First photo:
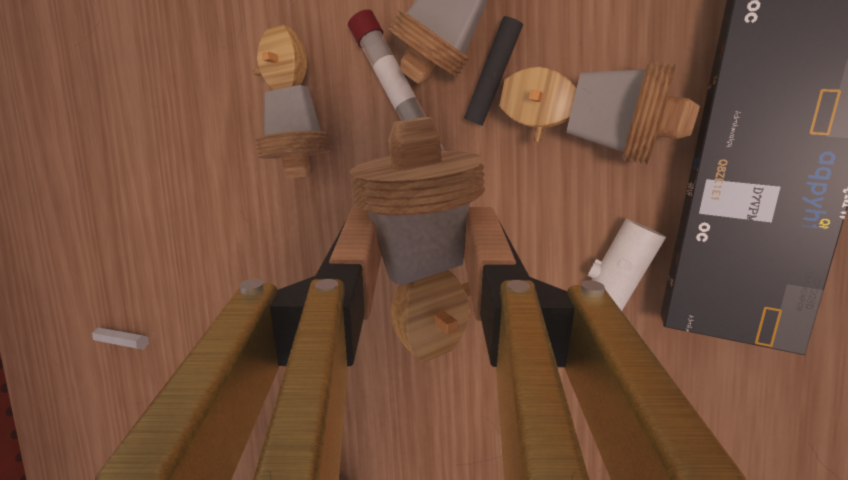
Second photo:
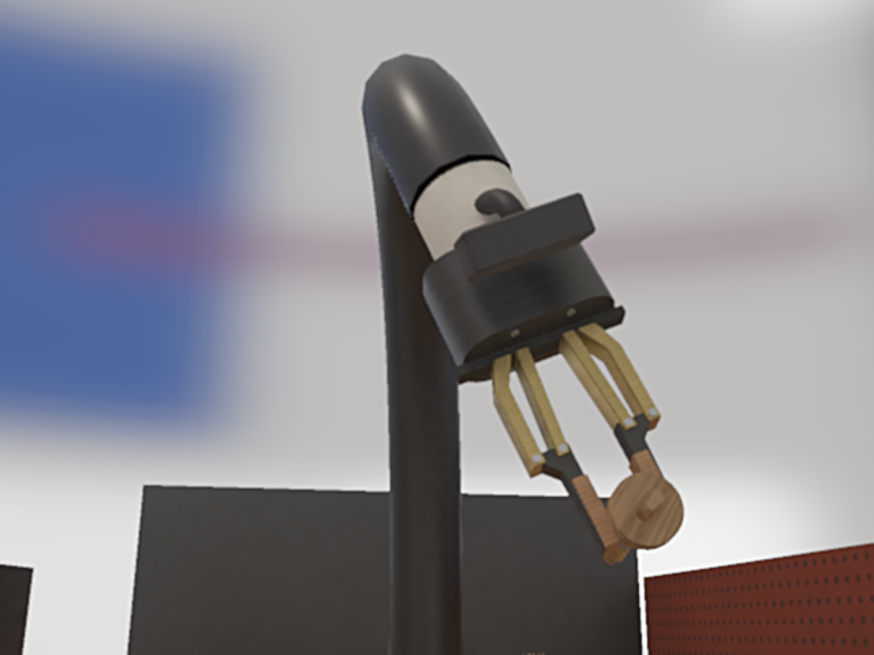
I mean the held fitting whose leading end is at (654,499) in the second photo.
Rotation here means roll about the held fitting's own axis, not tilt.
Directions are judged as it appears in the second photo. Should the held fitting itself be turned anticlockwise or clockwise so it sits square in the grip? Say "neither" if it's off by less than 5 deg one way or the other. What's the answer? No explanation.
Clockwise
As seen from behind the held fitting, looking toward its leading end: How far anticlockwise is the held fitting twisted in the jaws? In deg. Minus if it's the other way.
-31
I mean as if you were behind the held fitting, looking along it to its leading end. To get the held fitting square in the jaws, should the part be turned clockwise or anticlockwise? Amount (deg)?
Anticlockwise, 31 deg
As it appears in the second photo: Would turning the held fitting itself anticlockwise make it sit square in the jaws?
No
